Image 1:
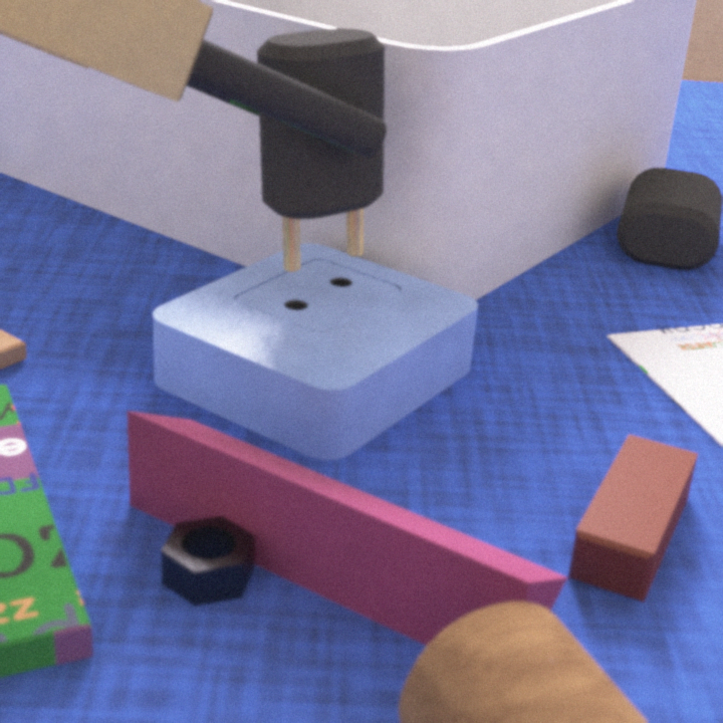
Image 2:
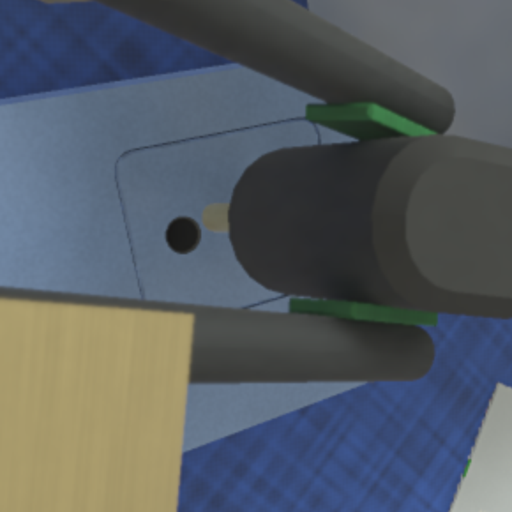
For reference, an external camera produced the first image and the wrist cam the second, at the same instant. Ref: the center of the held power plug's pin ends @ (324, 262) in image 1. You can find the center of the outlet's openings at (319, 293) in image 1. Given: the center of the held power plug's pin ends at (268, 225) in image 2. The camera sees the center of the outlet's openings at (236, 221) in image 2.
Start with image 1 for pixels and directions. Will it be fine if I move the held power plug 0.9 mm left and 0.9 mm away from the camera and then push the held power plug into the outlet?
No. That move goes the wrong way. Tilt the held power plug's tail end 3.6° right and 2.7° toward the camera, pivoting on its tip. Roll it 20.3° counterclockwise, as seen from its tail end. Shift the held power plug 0.9 mm left and 0.9 mm toward the camera. Then push it straight in.
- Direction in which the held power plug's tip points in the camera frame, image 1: [0.00, 0.91, 0.42]
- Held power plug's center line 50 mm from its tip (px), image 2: (460, 229)
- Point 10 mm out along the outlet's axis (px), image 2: (266, 227)
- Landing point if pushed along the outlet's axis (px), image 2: (243, 221)
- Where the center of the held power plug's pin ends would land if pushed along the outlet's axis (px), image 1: (322, 292)
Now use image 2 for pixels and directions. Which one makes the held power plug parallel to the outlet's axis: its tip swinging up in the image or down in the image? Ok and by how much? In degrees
Up, 4.2°
